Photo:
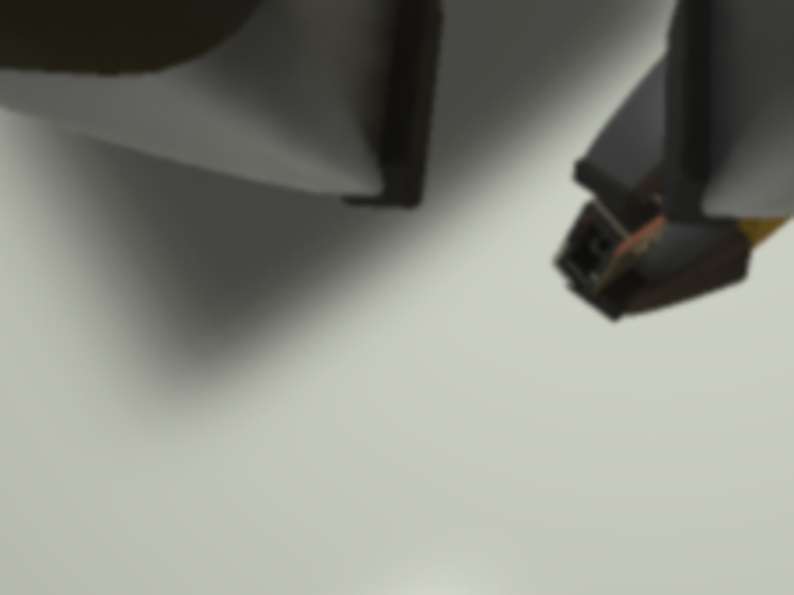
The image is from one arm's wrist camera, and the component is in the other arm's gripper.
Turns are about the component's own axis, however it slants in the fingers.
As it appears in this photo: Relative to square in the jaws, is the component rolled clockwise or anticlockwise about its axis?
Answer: Clockwise

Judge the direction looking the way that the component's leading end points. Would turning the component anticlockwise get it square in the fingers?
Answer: No

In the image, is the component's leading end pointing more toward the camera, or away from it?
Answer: Toward

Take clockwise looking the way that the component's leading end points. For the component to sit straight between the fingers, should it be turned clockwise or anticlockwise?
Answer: Clockwise

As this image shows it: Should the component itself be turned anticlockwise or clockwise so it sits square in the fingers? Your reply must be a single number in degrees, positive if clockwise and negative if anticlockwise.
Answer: -20.7
